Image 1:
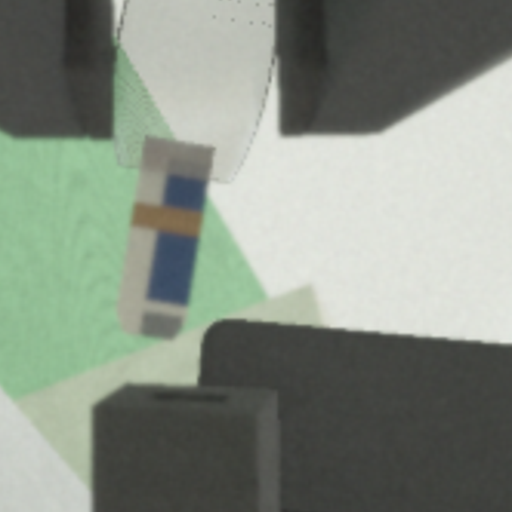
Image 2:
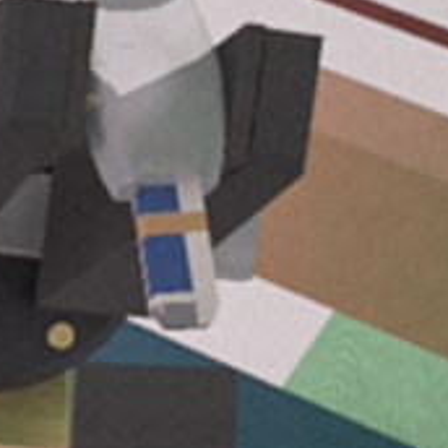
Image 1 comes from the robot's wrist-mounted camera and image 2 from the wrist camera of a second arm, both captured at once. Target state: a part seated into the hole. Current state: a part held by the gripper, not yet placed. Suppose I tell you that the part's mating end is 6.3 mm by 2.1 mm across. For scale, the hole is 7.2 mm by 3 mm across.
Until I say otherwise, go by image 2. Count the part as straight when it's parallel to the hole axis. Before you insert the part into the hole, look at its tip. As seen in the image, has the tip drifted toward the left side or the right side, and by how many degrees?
The right side, 10 degrees
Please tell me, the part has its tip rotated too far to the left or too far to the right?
Too far to the right.
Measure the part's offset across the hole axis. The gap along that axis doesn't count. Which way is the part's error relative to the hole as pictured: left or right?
Right
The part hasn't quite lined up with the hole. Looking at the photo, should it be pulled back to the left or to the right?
It should be pulled back to the left.
